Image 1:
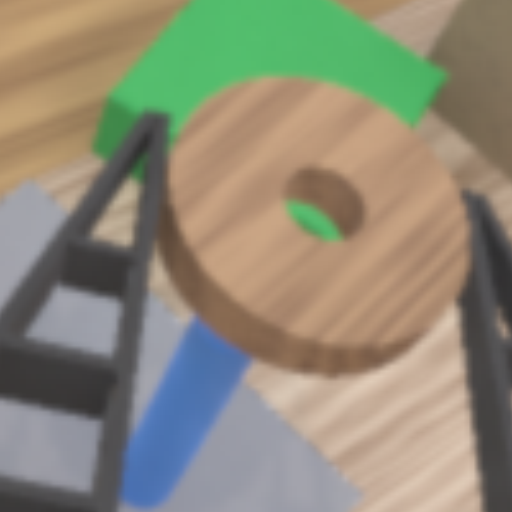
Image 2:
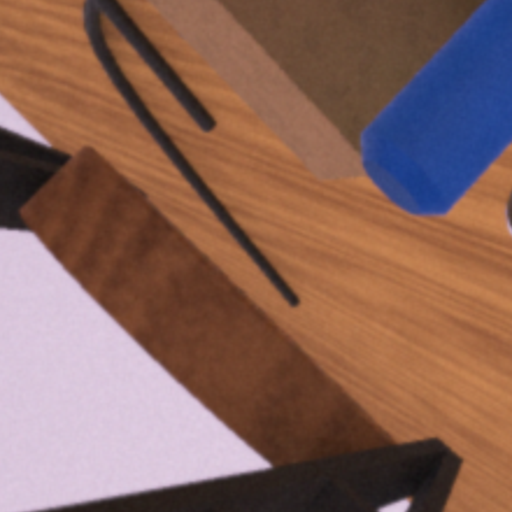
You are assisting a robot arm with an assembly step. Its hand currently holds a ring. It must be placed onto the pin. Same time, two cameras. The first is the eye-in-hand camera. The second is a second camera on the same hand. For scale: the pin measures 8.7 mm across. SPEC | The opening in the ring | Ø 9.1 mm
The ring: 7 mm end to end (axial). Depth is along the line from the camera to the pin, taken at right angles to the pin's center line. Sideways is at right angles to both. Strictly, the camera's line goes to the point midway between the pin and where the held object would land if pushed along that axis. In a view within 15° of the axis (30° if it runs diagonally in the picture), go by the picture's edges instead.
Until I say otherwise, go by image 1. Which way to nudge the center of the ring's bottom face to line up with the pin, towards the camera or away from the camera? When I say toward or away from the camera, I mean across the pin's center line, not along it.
Towards

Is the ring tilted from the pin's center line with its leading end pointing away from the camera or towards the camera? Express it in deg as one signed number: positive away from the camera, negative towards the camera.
-7

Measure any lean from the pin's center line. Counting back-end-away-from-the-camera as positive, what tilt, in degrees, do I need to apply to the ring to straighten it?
-7 degrees

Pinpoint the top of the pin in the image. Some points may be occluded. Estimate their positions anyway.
(237, 313)

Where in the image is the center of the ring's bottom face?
(301, 238)

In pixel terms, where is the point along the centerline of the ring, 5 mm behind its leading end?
(318, 213)

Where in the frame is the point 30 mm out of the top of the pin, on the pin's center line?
(312, 178)

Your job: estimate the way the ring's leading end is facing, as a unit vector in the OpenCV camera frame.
[-0.35, 0.58, 0.74]

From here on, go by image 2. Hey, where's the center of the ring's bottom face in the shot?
(252, 301)

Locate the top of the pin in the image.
(391, 187)

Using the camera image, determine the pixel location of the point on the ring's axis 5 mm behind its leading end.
(205, 348)

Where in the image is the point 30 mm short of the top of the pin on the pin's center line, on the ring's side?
(110, 490)

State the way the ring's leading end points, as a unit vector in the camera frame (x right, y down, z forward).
[0.70, -0.72, 0.04]

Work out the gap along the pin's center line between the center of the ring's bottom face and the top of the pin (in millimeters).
13 mm

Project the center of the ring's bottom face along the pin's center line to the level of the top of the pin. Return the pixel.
(363, 182)

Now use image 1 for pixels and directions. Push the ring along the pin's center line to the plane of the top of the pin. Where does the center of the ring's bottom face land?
(270, 291)

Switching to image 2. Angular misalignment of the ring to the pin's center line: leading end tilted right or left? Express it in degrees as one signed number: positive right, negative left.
2

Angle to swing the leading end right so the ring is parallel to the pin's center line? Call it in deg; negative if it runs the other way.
-2
